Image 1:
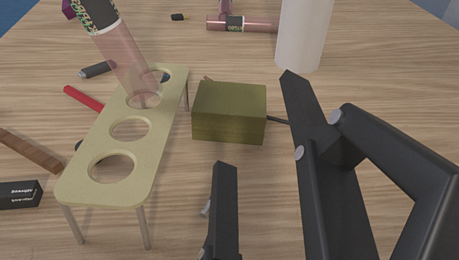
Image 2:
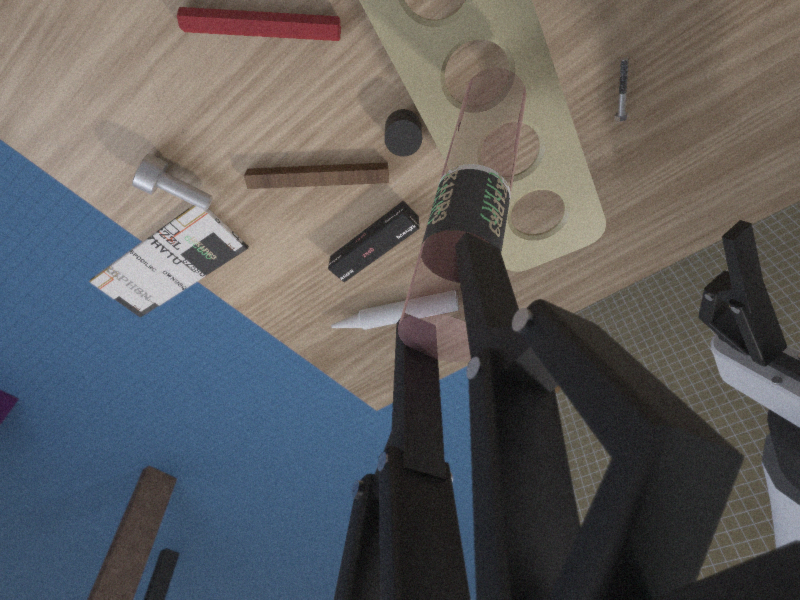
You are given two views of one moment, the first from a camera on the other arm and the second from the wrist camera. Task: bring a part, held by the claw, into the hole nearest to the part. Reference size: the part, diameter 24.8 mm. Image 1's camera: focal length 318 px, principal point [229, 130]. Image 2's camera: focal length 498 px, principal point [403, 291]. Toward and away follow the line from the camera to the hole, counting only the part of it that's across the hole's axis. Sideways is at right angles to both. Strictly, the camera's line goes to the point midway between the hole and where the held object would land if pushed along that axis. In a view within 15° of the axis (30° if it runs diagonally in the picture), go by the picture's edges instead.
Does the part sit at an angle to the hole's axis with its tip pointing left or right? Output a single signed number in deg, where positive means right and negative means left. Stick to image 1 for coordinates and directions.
19.3
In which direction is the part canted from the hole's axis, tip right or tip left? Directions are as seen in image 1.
right
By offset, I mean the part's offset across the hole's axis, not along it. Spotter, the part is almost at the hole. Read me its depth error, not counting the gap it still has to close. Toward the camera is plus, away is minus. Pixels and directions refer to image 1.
+7.7 mm
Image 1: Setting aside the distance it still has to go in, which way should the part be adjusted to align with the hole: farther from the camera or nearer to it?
Farther
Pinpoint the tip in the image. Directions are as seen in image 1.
[145, 92]
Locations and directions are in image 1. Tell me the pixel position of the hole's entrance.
[144, 98]
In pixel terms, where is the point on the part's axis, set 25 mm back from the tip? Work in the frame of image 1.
[130, 67]
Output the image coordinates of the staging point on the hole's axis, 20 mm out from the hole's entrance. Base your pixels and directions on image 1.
[141, 78]
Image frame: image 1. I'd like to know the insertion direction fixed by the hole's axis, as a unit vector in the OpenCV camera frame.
[-0.04, 0.77, 0.64]
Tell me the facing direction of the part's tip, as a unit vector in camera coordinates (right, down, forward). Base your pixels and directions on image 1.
[0.28, 0.69, 0.67]
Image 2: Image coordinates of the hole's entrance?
[477, 75]
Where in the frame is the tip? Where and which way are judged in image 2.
[495, 95]
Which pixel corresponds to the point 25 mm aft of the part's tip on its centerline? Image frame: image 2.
[487, 132]
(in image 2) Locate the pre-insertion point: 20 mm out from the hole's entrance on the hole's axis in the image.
[483, 92]
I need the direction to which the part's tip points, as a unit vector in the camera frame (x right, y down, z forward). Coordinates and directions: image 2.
[0.23, -0.79, 0.57]
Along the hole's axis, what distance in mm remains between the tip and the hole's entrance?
11.1 mm
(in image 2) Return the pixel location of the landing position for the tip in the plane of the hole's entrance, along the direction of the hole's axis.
[492, 85]
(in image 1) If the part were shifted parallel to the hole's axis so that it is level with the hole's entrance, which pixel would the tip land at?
[146, 103]
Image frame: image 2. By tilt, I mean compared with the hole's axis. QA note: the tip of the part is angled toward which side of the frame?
Right
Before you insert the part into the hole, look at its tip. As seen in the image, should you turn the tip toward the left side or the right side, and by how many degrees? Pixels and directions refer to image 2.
The left side, 18.4 degrees
